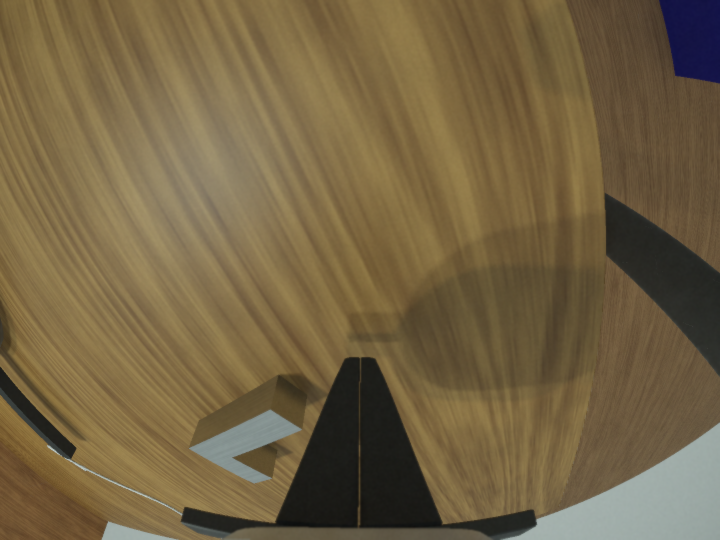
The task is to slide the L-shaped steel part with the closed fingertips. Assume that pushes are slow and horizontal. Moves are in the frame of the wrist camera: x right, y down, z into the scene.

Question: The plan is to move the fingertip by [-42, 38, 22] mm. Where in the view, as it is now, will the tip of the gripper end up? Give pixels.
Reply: [277, 417]

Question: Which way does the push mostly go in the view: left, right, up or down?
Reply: left

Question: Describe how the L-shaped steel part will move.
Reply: It slides along with almost no turn.

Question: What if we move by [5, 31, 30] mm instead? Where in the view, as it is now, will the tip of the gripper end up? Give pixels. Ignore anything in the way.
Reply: [369, 403]
